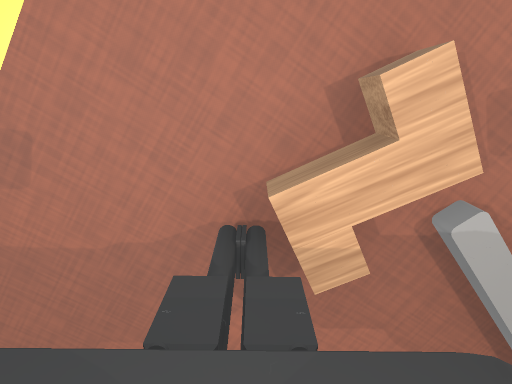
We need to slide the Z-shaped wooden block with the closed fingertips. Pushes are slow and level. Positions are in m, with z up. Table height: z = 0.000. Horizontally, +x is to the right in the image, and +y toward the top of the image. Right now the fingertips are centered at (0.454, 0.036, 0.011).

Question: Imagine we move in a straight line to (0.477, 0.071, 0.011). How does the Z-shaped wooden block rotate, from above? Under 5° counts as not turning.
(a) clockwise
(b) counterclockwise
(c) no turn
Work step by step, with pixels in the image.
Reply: The push goes from (242, 242) to (287, 178).
In the image, it goes mostly up.
The center of mass is at (364, 177).
The push's line passes left of the center of mass.
Pushing up, left of the center of mass, turns it clockwise.
Answer: a
